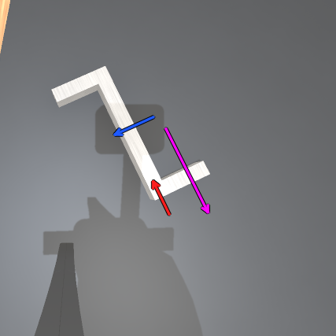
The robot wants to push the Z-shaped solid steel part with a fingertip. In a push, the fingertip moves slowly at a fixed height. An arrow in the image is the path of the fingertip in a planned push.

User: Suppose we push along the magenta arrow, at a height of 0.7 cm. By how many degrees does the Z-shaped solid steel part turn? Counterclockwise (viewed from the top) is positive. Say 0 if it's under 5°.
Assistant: -15
